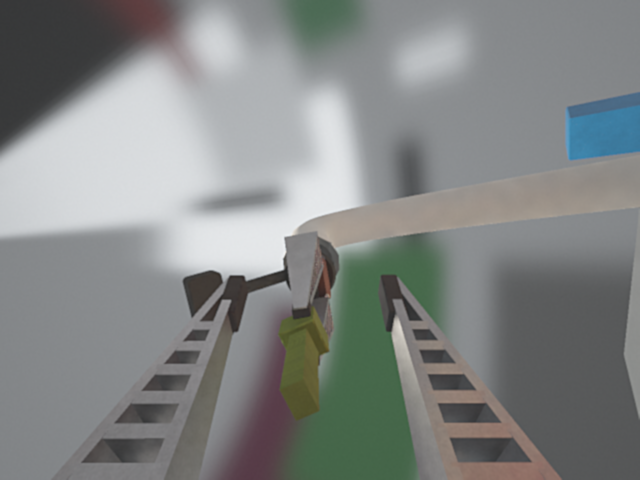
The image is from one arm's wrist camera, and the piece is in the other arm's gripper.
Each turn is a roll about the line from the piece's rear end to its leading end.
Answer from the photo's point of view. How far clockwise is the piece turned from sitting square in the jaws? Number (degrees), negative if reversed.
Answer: -15
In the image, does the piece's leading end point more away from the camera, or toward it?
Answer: toward
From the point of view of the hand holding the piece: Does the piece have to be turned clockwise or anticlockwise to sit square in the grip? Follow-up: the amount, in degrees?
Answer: 15° anticlockwise
